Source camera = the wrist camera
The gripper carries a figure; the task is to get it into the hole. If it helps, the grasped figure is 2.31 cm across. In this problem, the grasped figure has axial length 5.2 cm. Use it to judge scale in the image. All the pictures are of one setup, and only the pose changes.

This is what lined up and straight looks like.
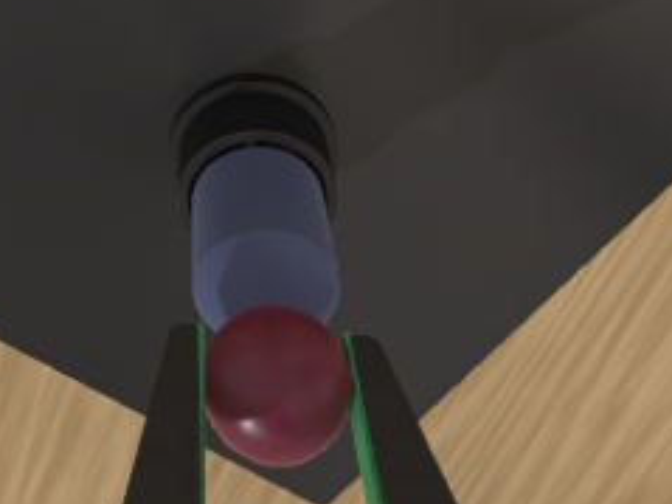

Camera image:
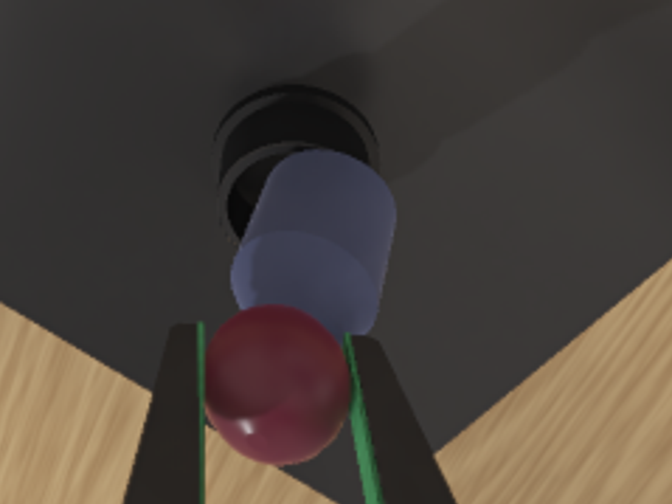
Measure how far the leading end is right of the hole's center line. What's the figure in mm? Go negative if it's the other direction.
6.1

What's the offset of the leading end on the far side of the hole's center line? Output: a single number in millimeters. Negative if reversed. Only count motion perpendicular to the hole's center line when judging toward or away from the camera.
-4.0

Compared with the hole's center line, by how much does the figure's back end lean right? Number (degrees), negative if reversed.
-12

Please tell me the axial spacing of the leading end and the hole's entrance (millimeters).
3.7

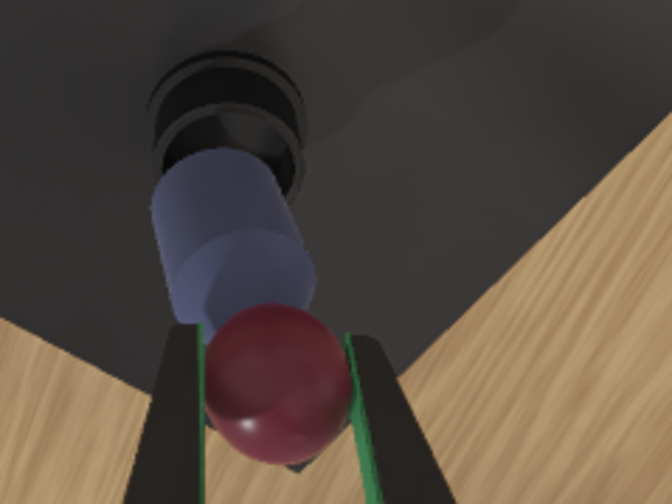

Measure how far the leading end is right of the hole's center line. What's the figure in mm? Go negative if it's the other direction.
-2.7

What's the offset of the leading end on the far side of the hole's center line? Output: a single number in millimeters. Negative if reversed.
-0.5

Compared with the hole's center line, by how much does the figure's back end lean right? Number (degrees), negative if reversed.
10

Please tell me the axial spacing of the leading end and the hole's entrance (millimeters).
10.4

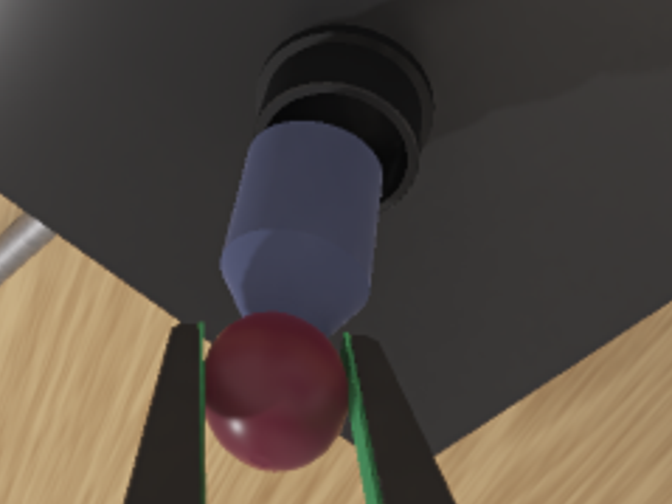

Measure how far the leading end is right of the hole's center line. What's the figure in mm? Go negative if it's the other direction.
-2.8

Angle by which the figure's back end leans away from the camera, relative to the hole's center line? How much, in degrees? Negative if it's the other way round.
11

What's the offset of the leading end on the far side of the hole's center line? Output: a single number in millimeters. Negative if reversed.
1.7

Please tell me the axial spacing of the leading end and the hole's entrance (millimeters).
2.4

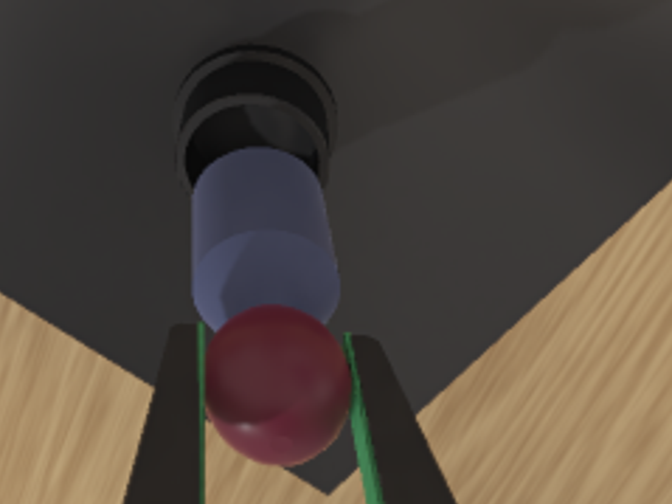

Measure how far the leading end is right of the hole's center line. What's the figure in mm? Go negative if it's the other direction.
1.5

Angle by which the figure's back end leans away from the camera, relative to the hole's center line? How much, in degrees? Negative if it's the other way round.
2

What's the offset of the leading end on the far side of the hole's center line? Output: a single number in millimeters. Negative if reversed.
2.8

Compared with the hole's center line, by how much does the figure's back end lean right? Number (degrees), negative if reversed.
5

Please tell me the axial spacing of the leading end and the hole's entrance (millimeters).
7.5

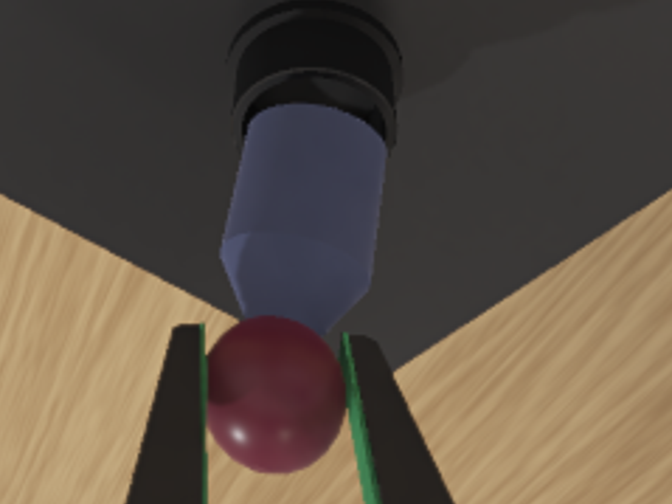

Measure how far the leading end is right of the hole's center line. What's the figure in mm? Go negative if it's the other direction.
0.6

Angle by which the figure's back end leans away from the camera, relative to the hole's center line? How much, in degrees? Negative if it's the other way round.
15

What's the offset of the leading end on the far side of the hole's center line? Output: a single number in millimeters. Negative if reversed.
-3.2

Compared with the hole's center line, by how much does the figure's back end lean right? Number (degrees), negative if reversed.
-8

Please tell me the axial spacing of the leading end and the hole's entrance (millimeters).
5.5

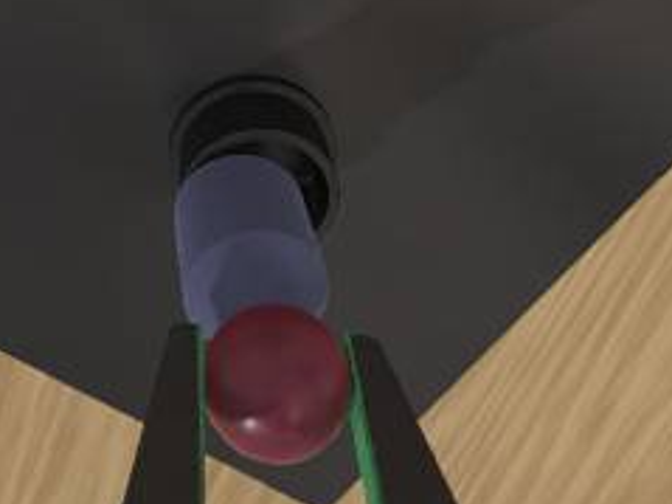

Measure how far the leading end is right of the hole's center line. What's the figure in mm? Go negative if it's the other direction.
-4.2

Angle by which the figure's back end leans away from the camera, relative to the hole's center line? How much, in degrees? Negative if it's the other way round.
-1

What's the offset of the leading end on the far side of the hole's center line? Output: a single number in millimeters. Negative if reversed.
0.5

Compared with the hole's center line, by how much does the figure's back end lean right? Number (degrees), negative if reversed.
3

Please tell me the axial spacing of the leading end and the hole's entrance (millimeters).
1.5

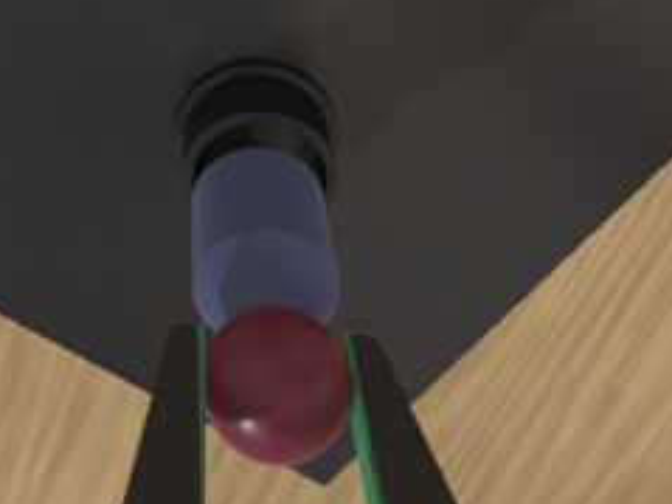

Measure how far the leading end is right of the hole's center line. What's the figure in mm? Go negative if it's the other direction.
-0.7

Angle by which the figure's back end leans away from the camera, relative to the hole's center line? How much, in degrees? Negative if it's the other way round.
0

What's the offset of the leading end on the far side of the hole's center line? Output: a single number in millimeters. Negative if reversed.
-0.3

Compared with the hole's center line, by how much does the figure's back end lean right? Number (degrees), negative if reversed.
0

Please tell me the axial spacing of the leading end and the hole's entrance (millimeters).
6.7
